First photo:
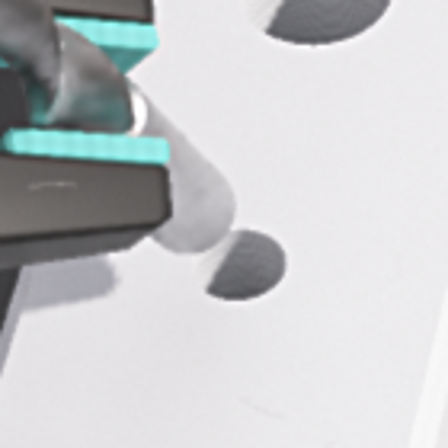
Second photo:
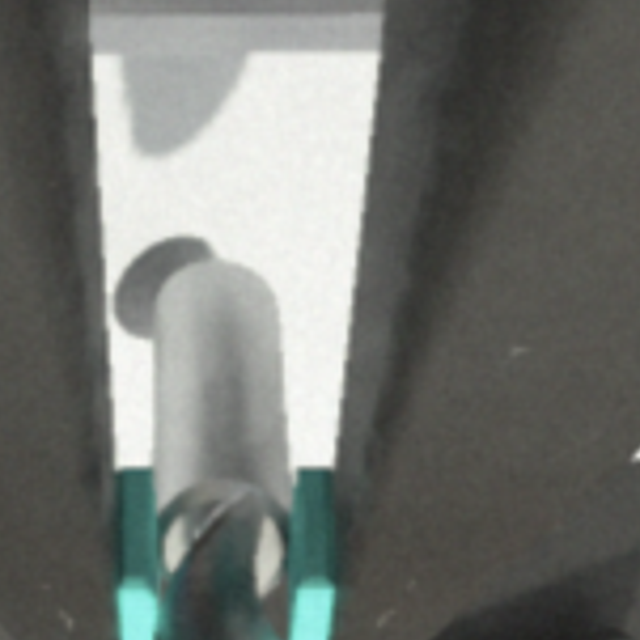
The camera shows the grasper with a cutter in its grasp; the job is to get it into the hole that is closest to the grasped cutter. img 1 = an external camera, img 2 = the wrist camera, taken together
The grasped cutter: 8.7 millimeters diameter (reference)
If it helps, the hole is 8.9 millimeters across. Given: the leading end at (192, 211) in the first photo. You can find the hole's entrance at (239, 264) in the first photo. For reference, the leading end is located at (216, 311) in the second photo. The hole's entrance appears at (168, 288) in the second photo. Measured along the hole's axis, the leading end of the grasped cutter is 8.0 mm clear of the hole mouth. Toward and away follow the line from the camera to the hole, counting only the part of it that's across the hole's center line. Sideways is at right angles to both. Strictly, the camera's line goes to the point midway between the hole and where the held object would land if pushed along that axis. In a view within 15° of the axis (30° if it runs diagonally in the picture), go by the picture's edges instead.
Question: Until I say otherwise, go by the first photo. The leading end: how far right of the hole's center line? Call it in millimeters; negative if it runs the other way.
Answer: -4
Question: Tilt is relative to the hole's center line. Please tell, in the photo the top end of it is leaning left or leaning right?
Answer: left
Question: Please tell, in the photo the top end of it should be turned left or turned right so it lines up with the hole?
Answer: right
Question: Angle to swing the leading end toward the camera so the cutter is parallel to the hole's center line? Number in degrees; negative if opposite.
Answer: 25
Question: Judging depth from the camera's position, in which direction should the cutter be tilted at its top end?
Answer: Away from the camera's position
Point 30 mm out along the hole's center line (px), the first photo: (206, 38)
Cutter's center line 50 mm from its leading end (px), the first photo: (24, 47)
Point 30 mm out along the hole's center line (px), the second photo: (366, 542)
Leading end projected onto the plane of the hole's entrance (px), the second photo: (166, 249)
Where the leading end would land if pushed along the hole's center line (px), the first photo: (201, 269)
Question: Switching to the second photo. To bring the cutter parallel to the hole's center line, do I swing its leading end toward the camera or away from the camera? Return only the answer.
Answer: Toward
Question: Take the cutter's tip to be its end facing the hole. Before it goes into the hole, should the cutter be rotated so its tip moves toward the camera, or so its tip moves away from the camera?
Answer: It should be rotated so its tip moves toward the camera.
